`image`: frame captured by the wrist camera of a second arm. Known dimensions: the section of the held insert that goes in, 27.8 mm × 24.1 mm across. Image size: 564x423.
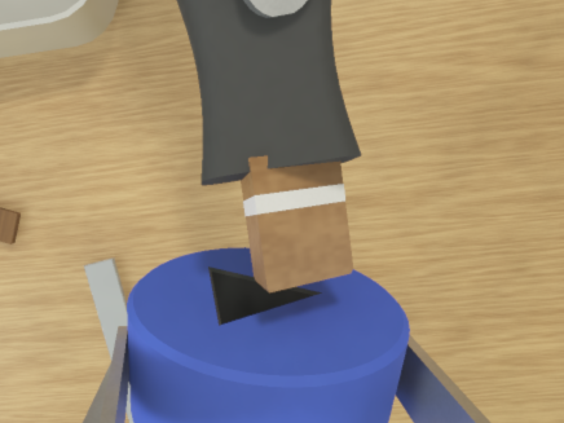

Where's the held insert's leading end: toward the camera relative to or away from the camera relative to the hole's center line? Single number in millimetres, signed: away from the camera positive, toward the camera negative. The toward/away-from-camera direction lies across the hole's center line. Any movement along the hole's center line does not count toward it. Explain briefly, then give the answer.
Tip at (291, 282), hole at (249, 292)
Gap along the axis ≈ 11.6 mm
Pushed straight in, it lands at (286, 320)
Its miss has a component of 23.8 px toward the camera
Scale that way ≈ 1.68 px/mm
Offset = 23.8 / 1.68 = 14.2 mm
Answer: -14.2
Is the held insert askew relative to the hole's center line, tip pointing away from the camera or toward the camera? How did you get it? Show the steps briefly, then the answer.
If it were straight, the held insert would be seen about 64° from end-on
It's seen about 83° from end-on
Its back end leans 83 - 64 = 19° away from the camera, so its tip points toward the camera
Answer: toward
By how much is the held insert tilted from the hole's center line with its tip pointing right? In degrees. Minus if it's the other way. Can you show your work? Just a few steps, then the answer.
Tip at (291, 282)
50 mm back along its center line: (265, 85)
If it were straight, that would be at (315, 76)
The difference has a component of 49.2 px left
At about 4.37 px/mm, that's 49.2 / 4.37 = 11.3 mm
Its back end leans asin(11.3 / 50) = 13° that way, so its tip points right
Answer: 13
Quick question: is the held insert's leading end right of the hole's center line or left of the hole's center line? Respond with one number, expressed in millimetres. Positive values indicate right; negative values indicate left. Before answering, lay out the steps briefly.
Tip at (291, 282), hole at (249, 292)
Gap along the axis ≈ 11.6 mm
Pushed straight in, it lands at (286, 320)
Its miss has a component of 39.9 px right
Scale that way ≈ 3.6 px/mm
Offset = 39.9 / 3.6 = 11.1 mm
Answer: 11.1
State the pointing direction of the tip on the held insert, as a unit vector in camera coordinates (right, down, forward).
[0.15, 0.98, 0.09]
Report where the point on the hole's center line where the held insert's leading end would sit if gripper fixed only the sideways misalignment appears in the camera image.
(252, 257)
